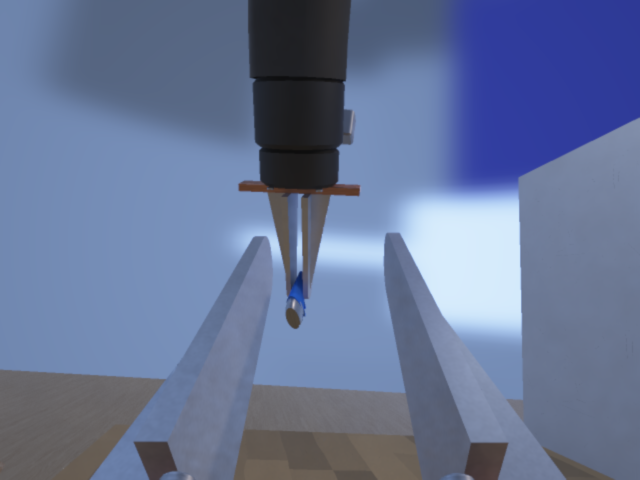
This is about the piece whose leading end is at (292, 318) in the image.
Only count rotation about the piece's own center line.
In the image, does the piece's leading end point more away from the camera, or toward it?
toward
